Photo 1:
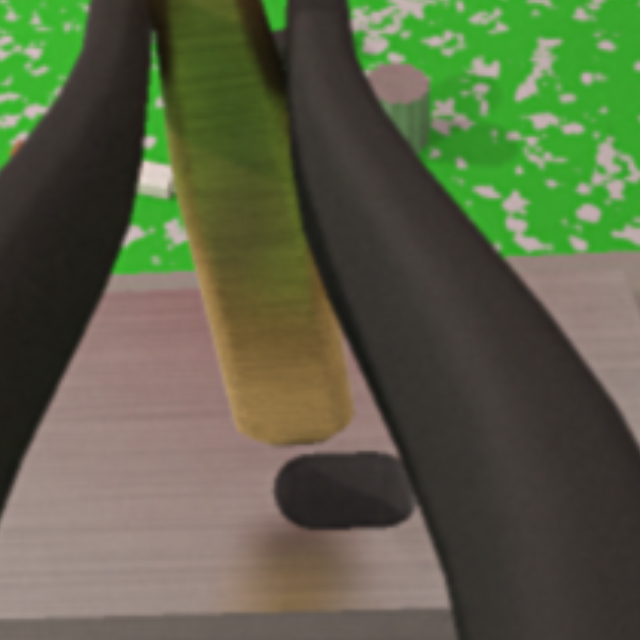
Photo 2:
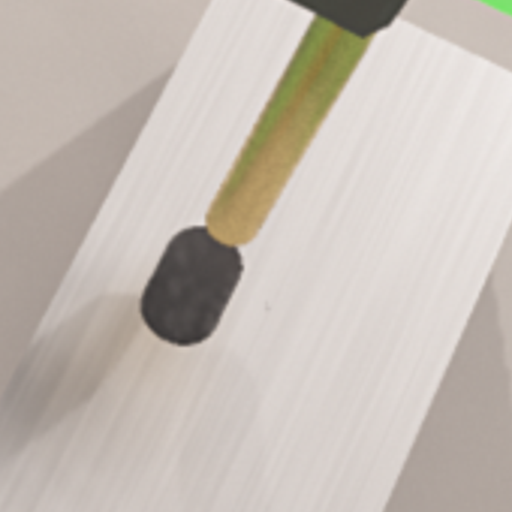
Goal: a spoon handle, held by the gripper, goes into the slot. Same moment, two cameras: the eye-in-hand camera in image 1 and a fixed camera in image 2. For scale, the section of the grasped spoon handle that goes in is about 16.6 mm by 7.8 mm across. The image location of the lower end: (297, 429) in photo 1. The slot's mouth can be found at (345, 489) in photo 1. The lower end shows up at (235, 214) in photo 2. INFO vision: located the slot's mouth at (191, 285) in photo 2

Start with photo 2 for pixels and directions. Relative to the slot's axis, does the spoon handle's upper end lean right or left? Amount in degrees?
Right, 2 degrees
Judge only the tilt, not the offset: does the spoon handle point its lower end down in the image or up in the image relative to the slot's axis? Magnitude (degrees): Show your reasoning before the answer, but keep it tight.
Lower end at (235, 214)
30 mm back along its center line: (302, 97)
If it were straight, that would be at (297, 115)
The difference has a component of 18.7 px up in the image
At about 6.7 px/mm, that's 18.7 / 6.7 = 2.8 mm
Its upper end leans asin(2.8 / 30) = 5° that way, so its lower end points down in the image
=> Down, 5 degrees
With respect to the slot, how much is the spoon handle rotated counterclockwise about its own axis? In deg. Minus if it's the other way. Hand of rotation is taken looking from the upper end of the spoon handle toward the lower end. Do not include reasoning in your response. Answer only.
-1
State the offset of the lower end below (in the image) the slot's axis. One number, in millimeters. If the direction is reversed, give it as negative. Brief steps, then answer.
Lower end at (235, 214), slot at (191, 285)
Gap along the axis ≈ 13.0 mm
Pushed straight in, it lands at (211, 253)
Its miss has a component of 32.9 px up in the image
Scale that way ≈ 6.19 px/mm
Offset = 32.9 / 6.19 = 5.3 mm
=> -5.3
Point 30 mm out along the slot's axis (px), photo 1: (342, 347)
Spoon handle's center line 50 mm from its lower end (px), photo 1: (240, 164)
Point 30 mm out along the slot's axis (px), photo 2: (248, 194)
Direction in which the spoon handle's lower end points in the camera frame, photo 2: [-0.09, 0.51, 0.86]
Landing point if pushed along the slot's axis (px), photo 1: (300, 488)
